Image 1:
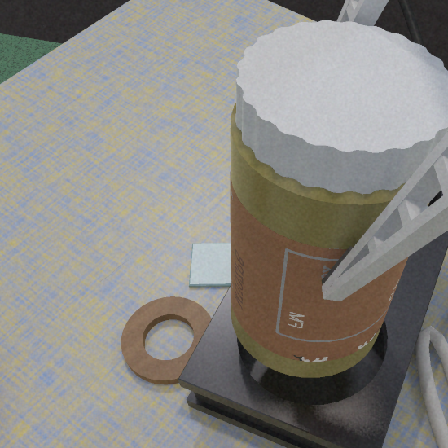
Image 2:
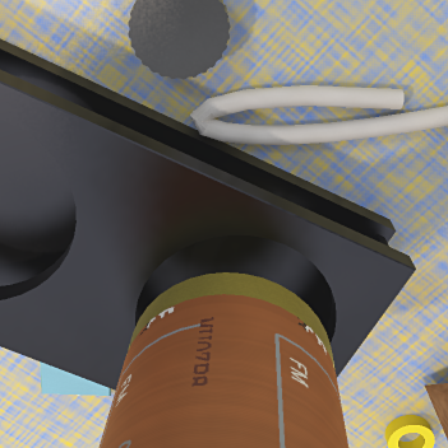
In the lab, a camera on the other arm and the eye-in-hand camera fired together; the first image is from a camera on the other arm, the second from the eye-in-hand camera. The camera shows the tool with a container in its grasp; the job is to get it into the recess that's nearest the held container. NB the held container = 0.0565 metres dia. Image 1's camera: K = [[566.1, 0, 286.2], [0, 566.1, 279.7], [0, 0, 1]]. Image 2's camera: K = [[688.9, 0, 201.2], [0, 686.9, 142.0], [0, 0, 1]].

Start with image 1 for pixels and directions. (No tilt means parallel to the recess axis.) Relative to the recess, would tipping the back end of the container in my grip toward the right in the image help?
No
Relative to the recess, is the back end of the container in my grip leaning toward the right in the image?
Yes
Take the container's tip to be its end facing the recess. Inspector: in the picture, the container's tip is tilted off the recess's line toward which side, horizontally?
Left
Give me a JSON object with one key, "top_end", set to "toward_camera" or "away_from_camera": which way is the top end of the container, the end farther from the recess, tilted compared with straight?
{"top_end": "away_from_camera"}
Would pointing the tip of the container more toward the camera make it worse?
Yes
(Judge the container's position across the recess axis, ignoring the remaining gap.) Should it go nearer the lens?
Yes
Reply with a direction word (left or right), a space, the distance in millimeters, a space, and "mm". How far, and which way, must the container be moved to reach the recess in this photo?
right 3.3 mm
